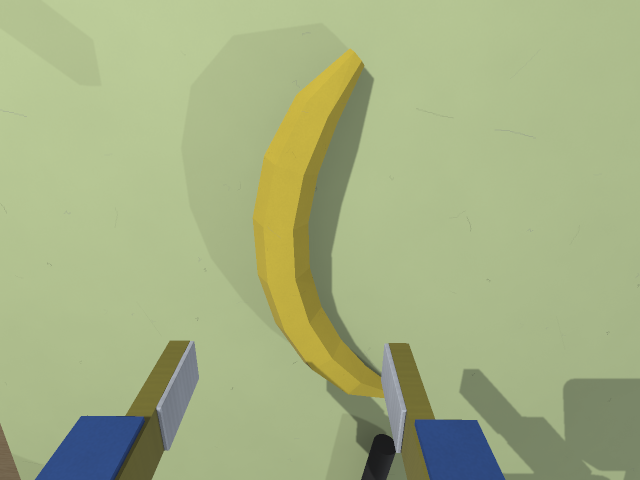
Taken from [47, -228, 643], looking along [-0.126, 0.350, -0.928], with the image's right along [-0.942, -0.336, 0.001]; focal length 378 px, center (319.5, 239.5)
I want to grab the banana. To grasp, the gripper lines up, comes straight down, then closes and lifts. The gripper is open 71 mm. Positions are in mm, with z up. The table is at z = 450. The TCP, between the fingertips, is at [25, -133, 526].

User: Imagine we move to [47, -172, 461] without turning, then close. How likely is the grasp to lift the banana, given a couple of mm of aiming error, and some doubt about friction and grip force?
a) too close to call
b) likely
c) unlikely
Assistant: a

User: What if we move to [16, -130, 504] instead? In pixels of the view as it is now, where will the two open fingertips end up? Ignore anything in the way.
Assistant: [232, 335] and [392, 337]

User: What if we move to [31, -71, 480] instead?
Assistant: [186, 386] and [316, 387]

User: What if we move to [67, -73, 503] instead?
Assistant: [99, 398] and [246, 400]
